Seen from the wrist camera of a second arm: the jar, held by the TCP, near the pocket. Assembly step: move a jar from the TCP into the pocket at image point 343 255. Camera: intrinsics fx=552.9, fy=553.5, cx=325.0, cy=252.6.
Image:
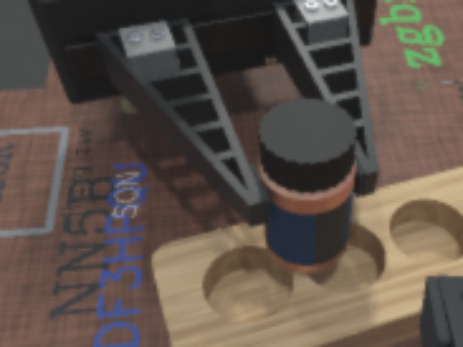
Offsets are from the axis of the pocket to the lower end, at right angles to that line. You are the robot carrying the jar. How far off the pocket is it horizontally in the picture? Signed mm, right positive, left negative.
-14 mm
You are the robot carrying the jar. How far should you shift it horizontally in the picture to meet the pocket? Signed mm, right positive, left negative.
+14 mm
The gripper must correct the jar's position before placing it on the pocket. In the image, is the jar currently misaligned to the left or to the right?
To the left
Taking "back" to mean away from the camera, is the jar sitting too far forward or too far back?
too far back
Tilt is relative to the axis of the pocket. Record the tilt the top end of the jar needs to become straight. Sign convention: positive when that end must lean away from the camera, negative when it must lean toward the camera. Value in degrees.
-2°
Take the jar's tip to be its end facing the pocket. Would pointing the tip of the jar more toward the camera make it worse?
Yes
